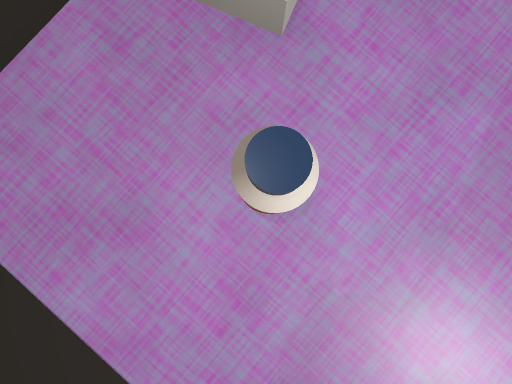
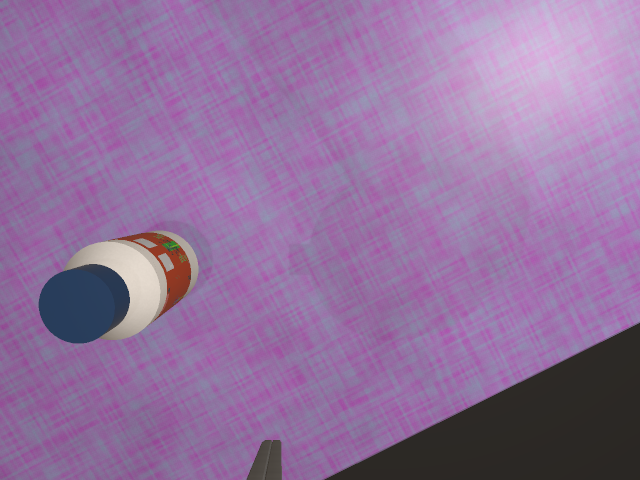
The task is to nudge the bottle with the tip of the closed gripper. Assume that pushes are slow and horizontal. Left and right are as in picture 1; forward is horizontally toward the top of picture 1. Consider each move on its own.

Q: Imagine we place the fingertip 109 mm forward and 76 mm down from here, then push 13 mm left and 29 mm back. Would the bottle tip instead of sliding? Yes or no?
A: Yes

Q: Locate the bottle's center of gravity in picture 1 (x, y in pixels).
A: (272, 174)

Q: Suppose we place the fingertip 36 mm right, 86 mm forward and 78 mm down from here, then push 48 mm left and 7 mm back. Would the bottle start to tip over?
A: Yes
